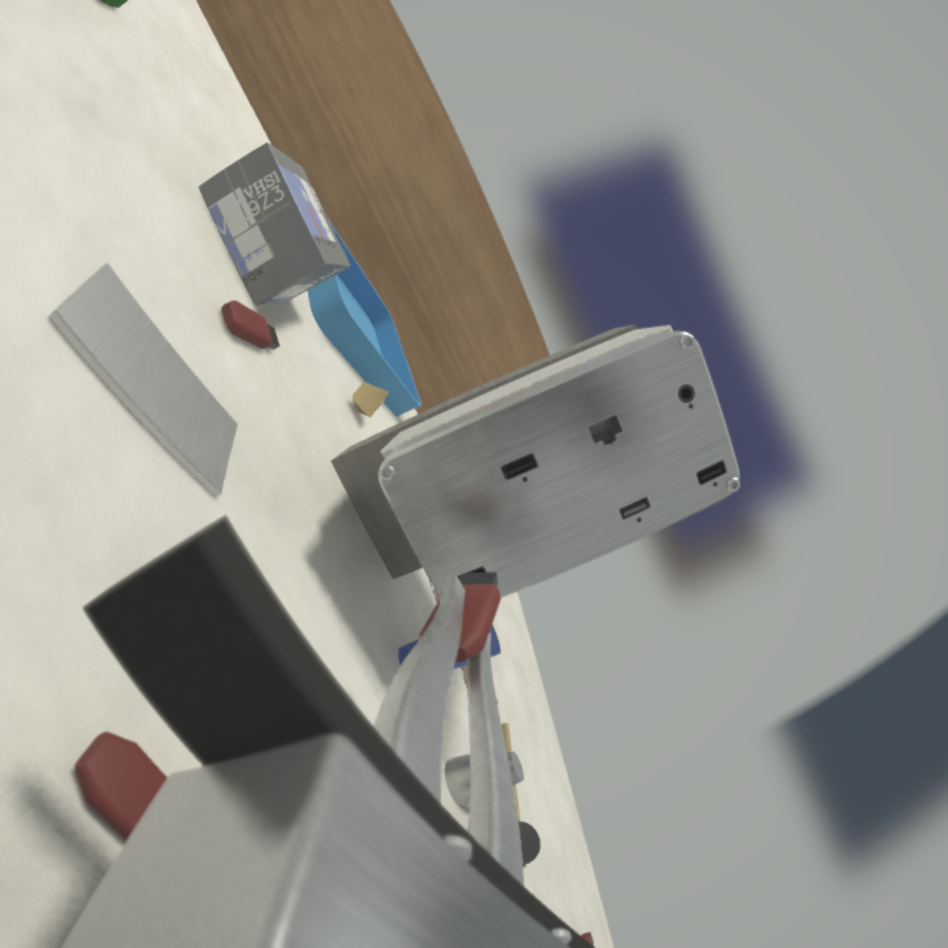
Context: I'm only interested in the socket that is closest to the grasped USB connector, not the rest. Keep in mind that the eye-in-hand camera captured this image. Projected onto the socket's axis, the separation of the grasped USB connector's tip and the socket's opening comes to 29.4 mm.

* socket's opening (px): [471, 577]
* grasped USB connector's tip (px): [480, 578]
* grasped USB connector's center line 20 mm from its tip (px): [466, 607]
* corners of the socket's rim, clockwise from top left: [454, 578], [482, 567], [487, 577], [459, 588]
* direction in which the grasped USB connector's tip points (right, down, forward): [0.21, -0.26, 0.94]
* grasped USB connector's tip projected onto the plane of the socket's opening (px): [480, 545]
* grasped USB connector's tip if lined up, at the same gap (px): [469, 614]
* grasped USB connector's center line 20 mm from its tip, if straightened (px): [479, 606]
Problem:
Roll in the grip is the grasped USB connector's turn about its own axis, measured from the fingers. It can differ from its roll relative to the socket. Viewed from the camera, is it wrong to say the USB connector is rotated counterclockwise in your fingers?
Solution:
Yes
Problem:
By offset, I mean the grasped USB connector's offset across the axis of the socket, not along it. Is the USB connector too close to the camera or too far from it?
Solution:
Too close
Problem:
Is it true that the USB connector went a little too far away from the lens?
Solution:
No
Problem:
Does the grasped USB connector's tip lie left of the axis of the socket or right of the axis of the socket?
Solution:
right
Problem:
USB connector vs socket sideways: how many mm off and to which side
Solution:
3 mm, right
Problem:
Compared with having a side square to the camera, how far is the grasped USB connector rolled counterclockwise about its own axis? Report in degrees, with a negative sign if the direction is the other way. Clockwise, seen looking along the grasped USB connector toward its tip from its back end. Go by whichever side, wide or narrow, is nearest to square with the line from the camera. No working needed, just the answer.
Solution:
29
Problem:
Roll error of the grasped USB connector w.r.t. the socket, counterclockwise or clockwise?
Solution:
clockwise
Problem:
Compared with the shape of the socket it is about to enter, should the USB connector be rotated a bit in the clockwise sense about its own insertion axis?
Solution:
No
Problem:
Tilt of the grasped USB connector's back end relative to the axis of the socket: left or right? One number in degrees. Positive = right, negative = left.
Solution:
-11
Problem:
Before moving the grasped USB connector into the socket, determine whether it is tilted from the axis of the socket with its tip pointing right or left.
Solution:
right
